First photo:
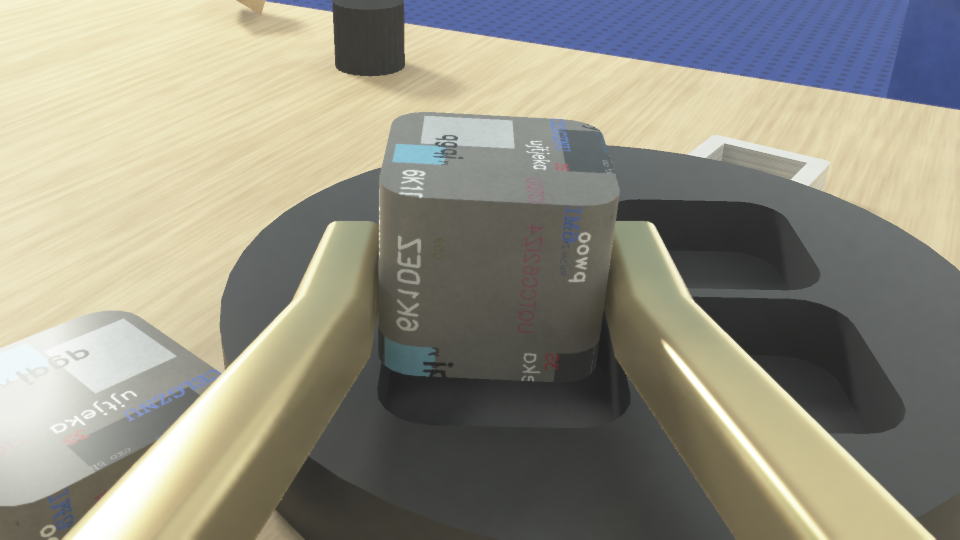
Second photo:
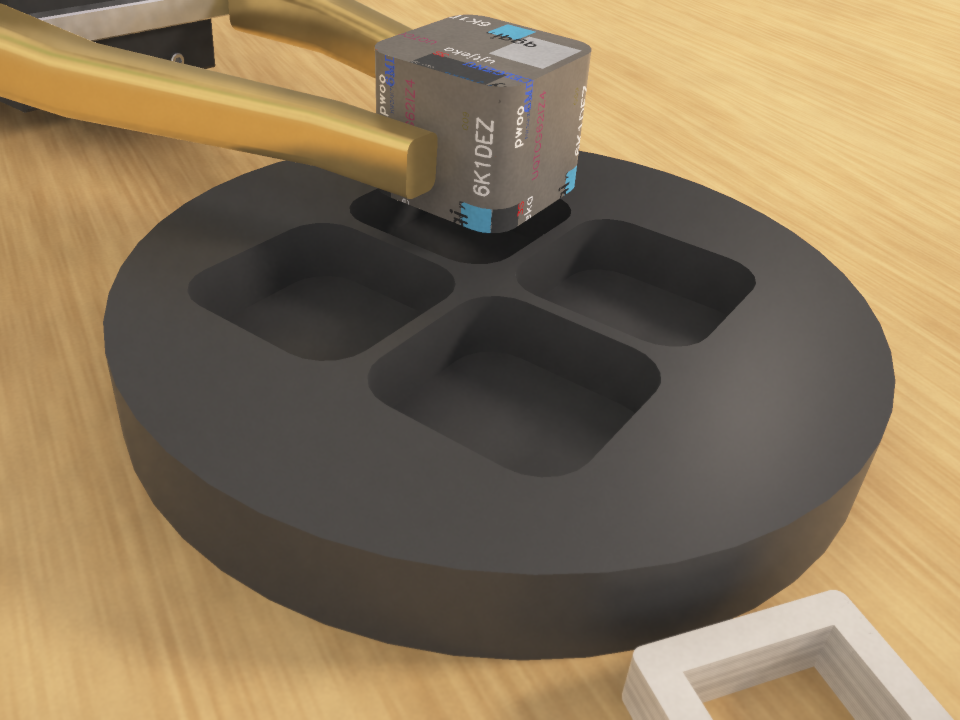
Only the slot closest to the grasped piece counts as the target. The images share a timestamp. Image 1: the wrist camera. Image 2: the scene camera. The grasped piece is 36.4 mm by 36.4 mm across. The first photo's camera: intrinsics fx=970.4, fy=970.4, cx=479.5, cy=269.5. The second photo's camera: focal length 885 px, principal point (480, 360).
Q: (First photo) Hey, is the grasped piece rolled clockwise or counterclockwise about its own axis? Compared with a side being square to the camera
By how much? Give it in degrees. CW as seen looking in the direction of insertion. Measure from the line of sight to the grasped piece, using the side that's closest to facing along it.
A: counterclockwise, 2°
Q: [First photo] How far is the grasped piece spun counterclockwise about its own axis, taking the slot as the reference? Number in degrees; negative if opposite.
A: 0
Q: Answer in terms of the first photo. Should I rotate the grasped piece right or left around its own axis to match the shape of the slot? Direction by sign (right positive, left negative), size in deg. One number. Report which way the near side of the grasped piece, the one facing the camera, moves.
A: 0
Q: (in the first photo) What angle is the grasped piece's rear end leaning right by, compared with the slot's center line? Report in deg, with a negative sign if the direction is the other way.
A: 2
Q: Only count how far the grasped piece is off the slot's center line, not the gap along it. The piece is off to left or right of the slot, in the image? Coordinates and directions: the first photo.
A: Left
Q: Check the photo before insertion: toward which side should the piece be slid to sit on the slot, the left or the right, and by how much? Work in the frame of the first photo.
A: The right, 3 mm
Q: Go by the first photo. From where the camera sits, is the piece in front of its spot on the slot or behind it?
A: behind
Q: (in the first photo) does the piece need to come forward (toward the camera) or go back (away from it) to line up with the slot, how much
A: forward, 2 mm
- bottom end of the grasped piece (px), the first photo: (487, 319)
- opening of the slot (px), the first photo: (502, 352)
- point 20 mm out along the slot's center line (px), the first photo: (506, 253)
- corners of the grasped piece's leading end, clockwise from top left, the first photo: (392, 265), (580, 274), (600, 384), (374, 373)
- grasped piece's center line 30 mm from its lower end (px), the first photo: (498, 162)
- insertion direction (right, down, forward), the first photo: [-0.03, 0.88, 0.48]
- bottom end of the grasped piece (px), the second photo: (477, 184)
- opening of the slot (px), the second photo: (462, 208)
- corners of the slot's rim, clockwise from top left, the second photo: (331, 209), (445, 156), (586, 207), (483, 273)
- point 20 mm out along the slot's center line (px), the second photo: (467, 125)
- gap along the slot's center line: 6 mm
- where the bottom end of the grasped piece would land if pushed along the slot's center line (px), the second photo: (475, 206)
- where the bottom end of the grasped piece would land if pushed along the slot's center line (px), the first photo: (486, 346)
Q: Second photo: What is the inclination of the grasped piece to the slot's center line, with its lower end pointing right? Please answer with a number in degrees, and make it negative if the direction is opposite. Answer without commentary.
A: 1
